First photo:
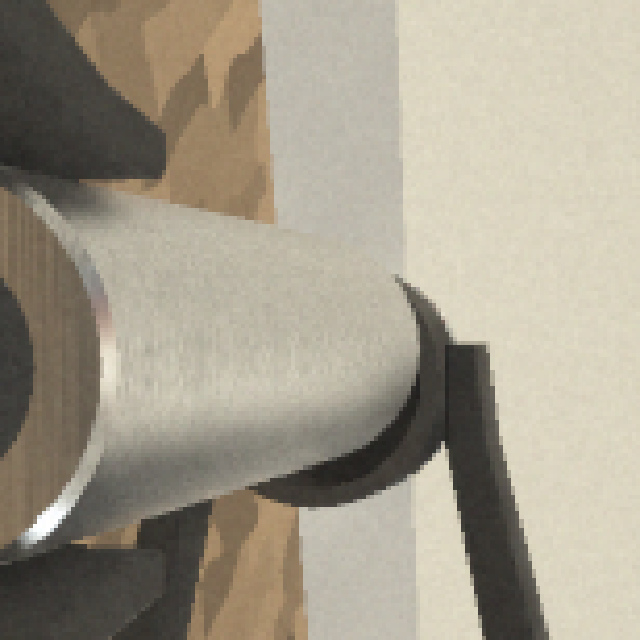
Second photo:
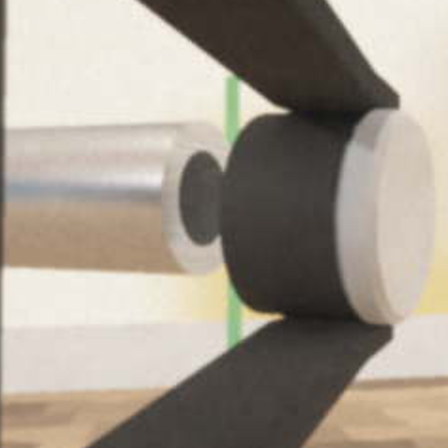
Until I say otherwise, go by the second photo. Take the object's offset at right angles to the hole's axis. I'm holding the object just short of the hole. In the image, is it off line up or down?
up

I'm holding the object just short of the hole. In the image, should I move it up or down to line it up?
down

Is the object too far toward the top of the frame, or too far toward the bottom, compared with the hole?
Too far toward the top

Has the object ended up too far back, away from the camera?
Yes

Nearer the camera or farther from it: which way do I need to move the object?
Nearer the camera.

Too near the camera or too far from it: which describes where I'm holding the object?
Too far from it.
